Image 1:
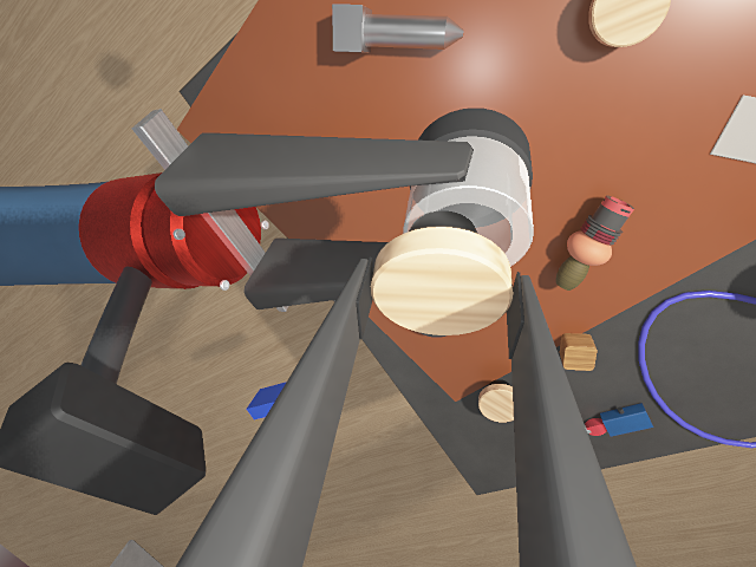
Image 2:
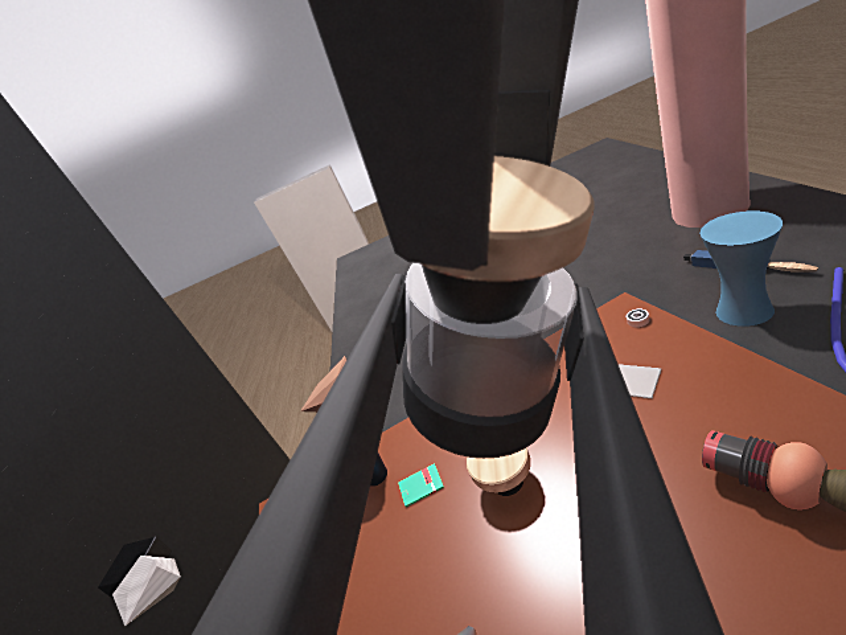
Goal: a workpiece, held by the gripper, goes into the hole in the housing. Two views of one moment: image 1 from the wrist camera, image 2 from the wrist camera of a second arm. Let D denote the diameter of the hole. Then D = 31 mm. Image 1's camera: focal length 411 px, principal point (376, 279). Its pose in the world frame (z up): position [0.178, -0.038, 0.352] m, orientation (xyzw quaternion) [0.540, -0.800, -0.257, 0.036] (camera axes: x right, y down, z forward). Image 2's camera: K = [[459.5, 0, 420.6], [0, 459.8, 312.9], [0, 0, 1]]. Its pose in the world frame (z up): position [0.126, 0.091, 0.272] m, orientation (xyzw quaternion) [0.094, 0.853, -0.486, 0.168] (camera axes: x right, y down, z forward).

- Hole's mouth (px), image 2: (490, 280)
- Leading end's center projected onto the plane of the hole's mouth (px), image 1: (442, 234)
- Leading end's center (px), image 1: (442, 236)
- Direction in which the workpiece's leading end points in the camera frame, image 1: [0.14, -0.77, 0.62]
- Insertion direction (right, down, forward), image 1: [0.17, -0.77, 0.61]
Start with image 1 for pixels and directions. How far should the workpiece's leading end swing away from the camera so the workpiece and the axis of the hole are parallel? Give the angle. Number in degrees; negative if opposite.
0
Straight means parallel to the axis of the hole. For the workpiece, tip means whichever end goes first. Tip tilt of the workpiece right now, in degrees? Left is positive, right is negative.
+2°
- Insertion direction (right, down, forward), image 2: [0.00, 0.78, 0.63]
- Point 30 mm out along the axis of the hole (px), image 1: (462, 307)
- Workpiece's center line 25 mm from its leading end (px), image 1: (439, 292)
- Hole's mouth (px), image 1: (465, 237)
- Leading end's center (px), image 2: (478, 295)
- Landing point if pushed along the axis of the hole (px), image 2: (478, 297)
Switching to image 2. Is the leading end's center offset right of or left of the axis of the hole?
Left
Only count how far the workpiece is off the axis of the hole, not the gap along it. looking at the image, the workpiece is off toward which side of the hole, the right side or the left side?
the left side
